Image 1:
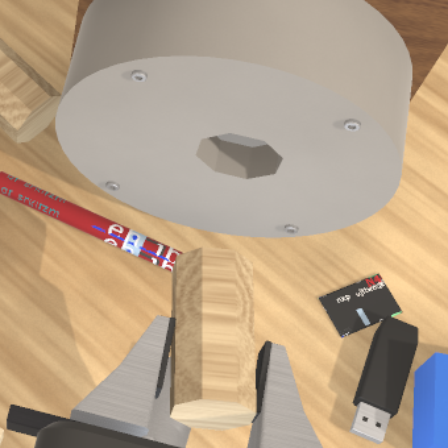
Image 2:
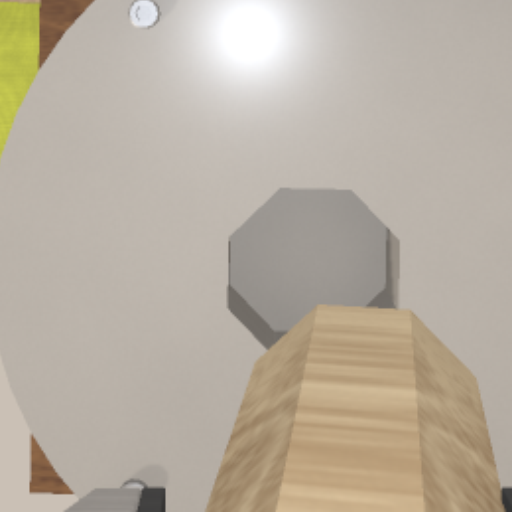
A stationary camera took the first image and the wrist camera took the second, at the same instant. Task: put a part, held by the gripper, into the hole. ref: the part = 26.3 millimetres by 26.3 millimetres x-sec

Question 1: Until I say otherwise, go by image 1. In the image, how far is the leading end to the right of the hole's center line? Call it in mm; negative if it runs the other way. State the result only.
-2.1
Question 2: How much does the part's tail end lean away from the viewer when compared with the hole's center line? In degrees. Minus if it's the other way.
-4
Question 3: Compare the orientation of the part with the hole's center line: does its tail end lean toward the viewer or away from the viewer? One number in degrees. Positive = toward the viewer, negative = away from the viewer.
4
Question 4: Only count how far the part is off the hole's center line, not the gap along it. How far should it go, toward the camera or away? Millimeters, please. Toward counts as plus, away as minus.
-3.2 mm
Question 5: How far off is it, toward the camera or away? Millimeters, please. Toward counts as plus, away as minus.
+3.2 mm
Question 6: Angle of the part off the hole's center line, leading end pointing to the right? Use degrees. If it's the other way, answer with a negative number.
-10
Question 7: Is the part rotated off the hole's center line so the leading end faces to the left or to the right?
Left
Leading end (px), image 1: (212, 266)
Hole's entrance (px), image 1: (238, 156)
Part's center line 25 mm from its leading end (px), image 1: (212, 331)
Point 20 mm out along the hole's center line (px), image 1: (229, 203)
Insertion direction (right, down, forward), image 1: [0.26, -0.85, 0.46]
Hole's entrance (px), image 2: (313, 274)
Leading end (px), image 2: (363, 413)
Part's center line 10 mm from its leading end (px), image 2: (360, 461)
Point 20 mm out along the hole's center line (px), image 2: (323, 312)
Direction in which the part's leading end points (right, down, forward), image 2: [0.16, -0.08, 0.98]
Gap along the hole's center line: 47.5 mm
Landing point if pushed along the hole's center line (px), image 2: (327, 291)
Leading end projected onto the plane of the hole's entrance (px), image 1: (233, 151)
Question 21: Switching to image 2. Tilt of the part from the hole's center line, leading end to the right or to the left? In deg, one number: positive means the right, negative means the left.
10
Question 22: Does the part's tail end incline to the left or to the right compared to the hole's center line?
Left
